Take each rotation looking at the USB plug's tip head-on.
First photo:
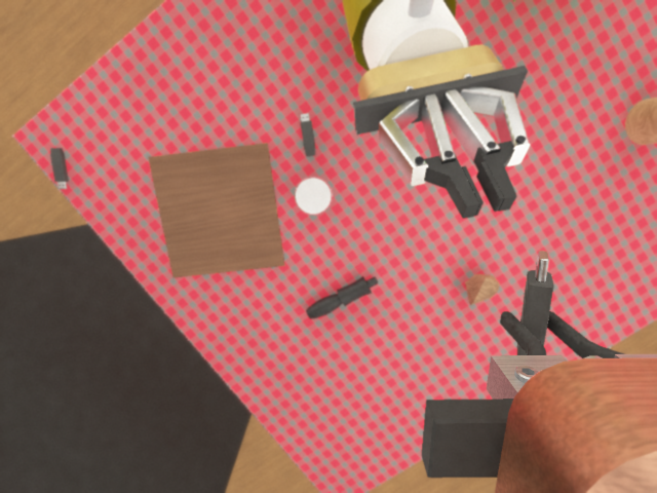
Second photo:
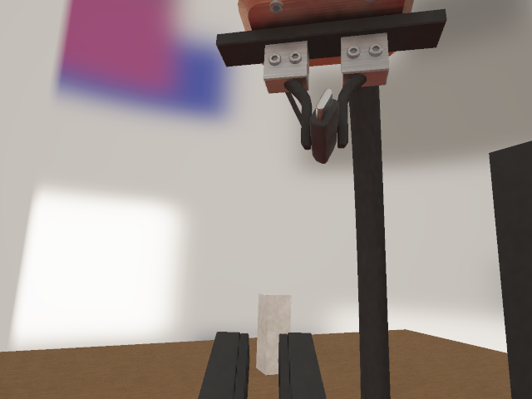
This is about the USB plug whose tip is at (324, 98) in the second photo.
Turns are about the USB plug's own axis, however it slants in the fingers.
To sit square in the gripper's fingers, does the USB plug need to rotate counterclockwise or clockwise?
Counterclockwise
